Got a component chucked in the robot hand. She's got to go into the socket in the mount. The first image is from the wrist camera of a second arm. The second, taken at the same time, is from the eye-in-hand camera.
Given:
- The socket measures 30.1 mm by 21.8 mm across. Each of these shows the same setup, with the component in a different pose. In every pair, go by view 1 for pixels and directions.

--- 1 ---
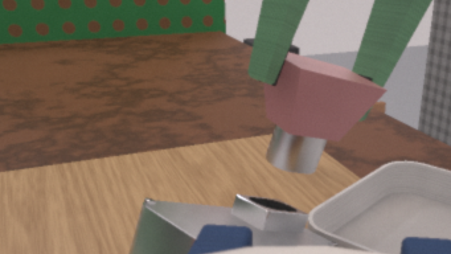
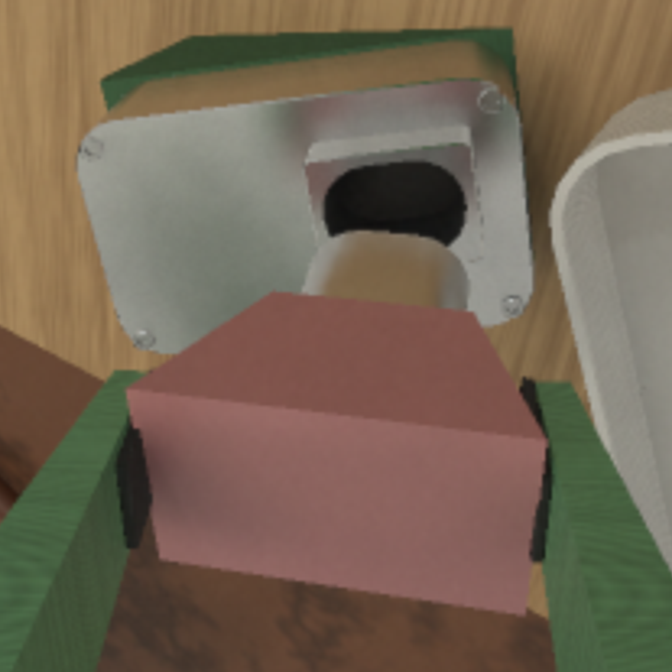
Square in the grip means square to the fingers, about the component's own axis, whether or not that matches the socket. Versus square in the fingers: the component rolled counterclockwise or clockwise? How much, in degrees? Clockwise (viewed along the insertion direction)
Counterclockwise, 1°
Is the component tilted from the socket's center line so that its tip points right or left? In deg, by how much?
Left, 2°
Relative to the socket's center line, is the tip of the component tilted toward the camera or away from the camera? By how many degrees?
Away, 12°
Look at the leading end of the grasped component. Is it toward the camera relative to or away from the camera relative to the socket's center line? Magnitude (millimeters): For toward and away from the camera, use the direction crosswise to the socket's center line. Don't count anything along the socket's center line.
Toward, 1.9 mm
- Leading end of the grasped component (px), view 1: (290, 164)
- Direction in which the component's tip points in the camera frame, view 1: [-0.33, 0.88, 0.35]

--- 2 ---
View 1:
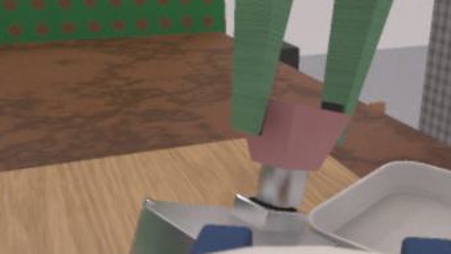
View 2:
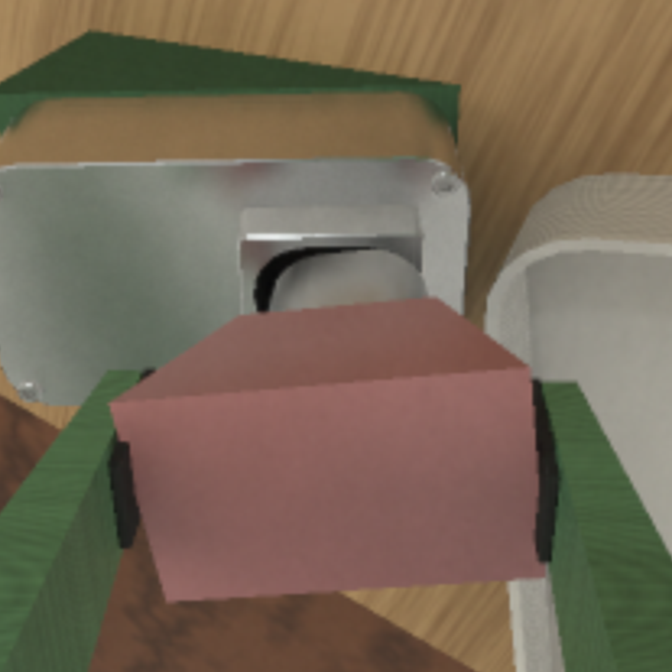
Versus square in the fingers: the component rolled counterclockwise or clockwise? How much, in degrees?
Counterclockwise, 8°
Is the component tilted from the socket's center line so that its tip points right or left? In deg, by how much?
Right, 7°
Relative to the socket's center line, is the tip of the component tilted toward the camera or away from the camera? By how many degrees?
0°
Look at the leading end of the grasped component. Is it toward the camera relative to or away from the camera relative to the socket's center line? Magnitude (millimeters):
Away, 2.6 mm
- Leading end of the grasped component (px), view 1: (278, 202)
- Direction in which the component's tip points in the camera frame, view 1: [-0.20, 0.97, 0.16]
